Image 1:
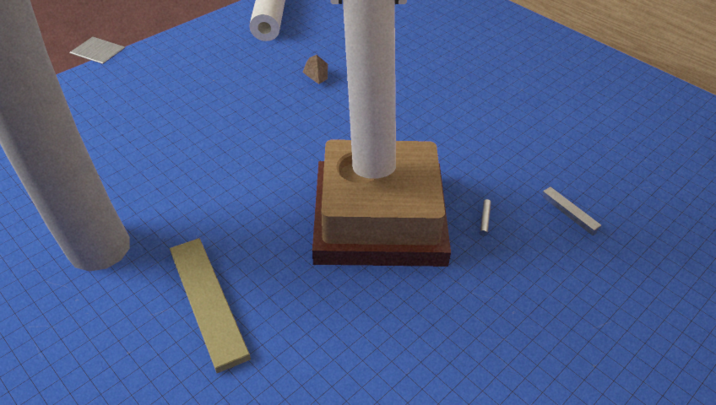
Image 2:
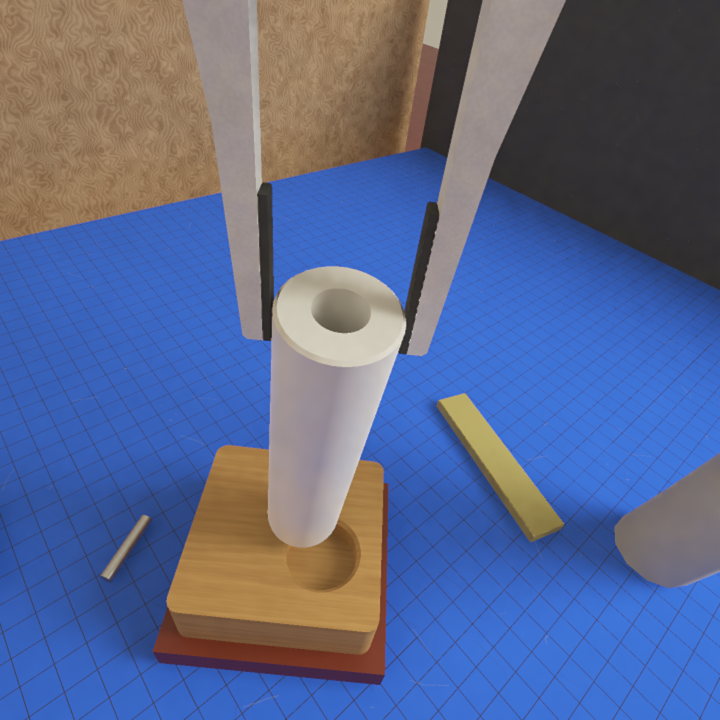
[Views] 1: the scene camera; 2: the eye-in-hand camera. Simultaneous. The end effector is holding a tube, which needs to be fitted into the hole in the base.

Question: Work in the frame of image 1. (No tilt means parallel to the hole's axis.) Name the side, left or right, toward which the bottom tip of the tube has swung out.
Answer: right
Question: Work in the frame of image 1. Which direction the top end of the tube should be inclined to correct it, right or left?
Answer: It should be inclined to the right.
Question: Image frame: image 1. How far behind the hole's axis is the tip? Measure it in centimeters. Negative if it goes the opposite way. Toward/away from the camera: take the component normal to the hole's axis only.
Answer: -1.23
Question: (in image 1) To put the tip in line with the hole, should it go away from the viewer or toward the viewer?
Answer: Away
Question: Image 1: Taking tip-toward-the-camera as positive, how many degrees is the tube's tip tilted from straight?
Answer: 9 degrees
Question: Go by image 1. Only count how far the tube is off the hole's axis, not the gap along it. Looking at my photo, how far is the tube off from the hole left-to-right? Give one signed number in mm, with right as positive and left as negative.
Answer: +11.3 mm
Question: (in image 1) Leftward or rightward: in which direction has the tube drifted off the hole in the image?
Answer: Rightward
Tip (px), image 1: (374, 166)
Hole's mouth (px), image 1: (359, 166)
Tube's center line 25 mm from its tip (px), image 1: (373, 137)
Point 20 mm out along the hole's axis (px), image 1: (360, 147)
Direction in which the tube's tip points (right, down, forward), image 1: [0.04, 0.80, 0.60]
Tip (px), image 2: (303, 511)
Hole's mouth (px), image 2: (321, 551)
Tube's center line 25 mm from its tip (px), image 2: (307, 490)
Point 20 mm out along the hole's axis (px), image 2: (324, 531)
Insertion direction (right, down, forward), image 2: [-0.11, 0.73, 0.68]
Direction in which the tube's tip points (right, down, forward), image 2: [-0.16, 0.60, 0.78]
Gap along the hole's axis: 1.24 cm
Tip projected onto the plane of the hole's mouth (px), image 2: (302, 524)
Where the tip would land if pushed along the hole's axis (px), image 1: (373, 178)
